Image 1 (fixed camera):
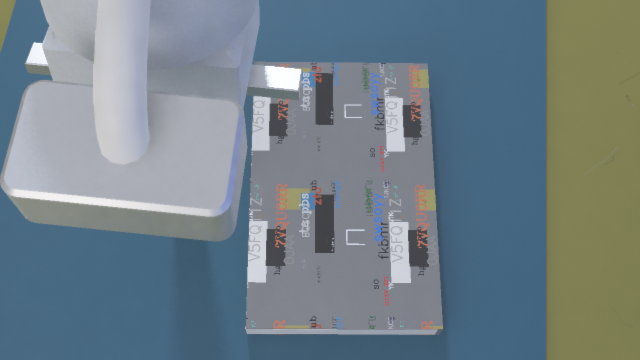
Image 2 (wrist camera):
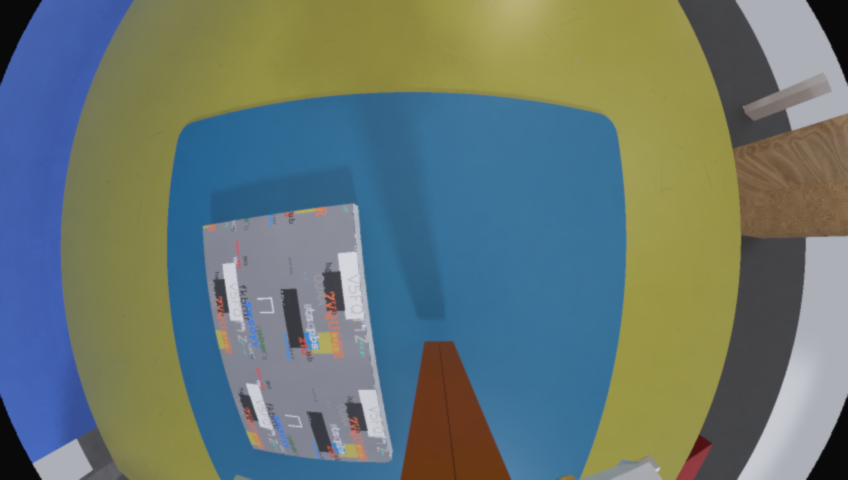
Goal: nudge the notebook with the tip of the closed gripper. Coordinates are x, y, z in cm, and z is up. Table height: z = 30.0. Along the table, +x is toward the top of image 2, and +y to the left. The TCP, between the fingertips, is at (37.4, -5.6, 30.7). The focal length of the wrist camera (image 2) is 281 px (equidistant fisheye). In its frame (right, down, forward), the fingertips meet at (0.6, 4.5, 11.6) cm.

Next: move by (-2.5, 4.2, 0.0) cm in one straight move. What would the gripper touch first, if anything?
The notebook
